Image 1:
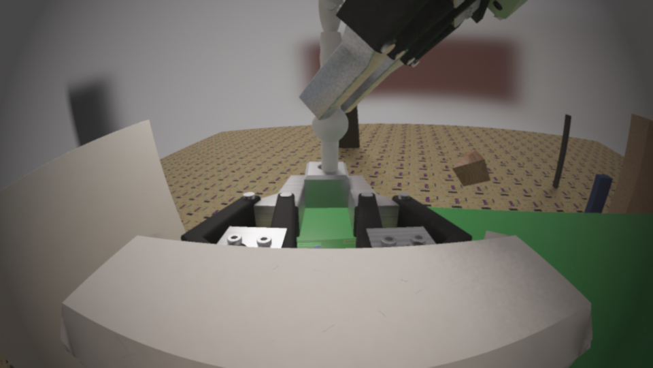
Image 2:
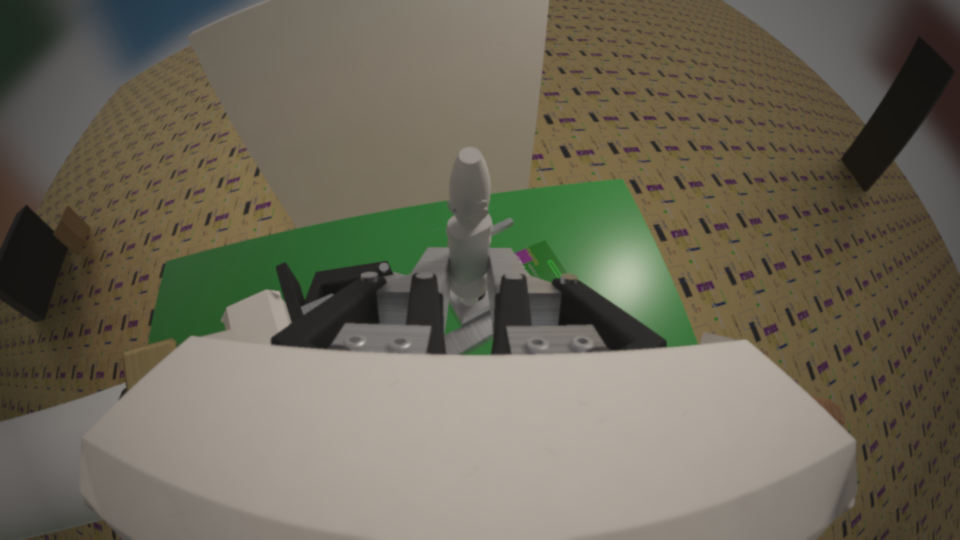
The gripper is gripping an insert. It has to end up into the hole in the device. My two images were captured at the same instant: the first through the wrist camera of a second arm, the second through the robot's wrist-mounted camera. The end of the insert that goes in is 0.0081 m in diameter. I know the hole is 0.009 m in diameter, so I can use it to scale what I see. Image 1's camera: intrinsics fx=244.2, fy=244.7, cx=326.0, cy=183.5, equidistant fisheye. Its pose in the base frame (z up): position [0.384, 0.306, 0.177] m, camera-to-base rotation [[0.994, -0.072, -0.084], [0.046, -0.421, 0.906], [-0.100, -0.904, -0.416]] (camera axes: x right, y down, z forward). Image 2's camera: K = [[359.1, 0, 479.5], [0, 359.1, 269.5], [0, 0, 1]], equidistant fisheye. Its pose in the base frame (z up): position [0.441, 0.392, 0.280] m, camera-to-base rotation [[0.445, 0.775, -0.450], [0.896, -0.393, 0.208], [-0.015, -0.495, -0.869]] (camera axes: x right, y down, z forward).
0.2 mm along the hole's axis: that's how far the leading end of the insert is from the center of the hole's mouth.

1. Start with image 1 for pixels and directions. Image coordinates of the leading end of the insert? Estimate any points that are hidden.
(329, 169)
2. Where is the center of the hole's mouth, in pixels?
(327, 166)
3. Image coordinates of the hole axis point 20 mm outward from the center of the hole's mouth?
(327, 127)
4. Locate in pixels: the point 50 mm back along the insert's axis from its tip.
(330, 63)
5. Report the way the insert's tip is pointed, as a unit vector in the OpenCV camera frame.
[0.00, 0.91, 0.42]
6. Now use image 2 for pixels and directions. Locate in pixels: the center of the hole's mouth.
(475, 291)
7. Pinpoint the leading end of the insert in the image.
(469, 297)
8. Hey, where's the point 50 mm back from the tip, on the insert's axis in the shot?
(469, 244)
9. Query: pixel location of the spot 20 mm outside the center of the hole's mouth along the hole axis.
(476, 273)
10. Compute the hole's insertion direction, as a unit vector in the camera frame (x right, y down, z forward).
[-0.03, 0.41, 0.91]
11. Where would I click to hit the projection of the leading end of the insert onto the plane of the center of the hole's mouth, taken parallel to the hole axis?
(469, 297)
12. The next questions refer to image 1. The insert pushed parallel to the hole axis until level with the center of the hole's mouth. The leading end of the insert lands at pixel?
(329, 169)
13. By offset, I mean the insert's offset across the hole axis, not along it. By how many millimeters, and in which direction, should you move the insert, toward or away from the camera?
3.8 mm away from the camera
